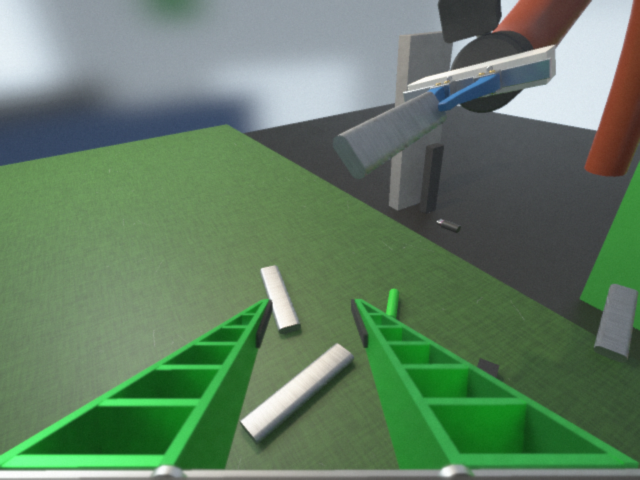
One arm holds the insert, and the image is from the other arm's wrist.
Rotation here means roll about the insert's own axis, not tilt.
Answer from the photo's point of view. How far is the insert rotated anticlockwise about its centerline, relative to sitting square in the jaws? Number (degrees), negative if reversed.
25
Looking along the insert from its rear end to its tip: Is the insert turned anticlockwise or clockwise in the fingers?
Clockwise
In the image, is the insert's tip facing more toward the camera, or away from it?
Toward
